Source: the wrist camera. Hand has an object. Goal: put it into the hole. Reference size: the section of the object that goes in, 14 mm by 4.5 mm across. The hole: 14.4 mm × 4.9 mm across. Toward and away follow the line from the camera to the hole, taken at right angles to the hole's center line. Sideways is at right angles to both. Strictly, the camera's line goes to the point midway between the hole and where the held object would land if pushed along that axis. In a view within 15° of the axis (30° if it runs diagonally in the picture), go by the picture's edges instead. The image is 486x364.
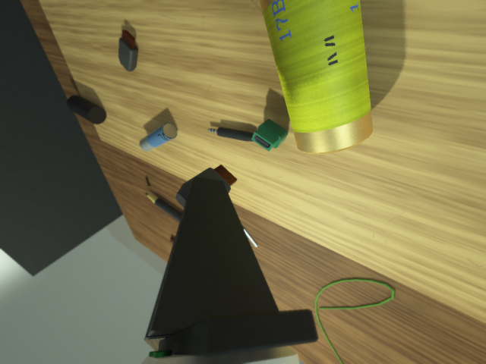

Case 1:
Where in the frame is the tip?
(228, 173)
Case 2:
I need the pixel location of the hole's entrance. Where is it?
(261, 141)
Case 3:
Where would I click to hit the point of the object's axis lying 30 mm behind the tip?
(192, 199)
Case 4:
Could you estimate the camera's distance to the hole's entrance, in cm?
17.0 cm
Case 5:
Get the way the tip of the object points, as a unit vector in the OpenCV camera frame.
[0.59, -0.47, 0.65]
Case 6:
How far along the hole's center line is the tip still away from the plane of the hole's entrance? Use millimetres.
44.7 mm
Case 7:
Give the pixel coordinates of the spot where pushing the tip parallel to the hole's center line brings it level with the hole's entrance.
(263, 144)
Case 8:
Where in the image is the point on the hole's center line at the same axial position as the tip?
(226, 171)
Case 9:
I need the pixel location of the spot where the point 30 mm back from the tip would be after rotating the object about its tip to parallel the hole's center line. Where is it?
(195, 201)
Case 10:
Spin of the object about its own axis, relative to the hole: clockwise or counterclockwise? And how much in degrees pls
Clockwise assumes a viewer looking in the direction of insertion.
Clockwise, 6°
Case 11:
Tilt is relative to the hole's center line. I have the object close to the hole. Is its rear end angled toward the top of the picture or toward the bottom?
Top
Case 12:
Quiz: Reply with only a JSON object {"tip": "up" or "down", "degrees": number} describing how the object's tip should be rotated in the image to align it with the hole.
{"tip": "up", "degrees": 4}
